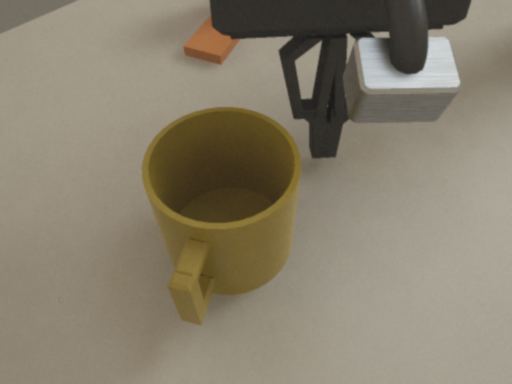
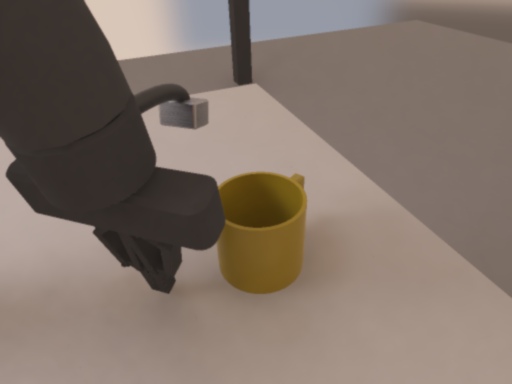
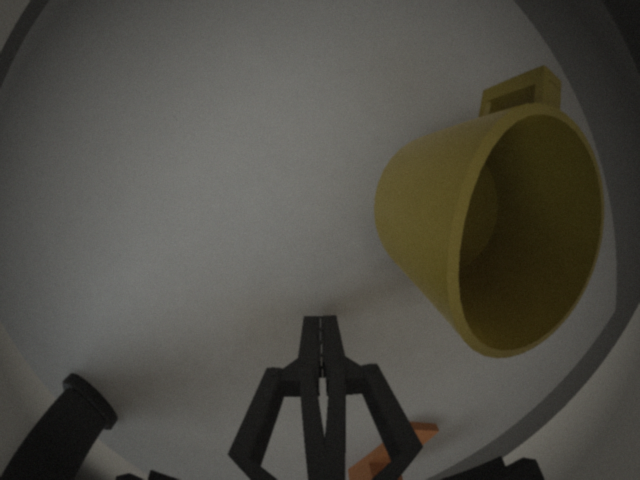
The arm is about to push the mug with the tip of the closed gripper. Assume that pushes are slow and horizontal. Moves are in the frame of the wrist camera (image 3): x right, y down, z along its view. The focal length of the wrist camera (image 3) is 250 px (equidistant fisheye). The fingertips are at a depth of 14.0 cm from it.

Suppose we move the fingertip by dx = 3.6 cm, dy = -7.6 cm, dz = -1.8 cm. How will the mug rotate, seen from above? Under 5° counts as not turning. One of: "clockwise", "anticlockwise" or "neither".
clockwise

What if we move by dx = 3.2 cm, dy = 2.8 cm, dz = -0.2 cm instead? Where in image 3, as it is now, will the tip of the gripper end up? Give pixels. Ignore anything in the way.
(372, 366)
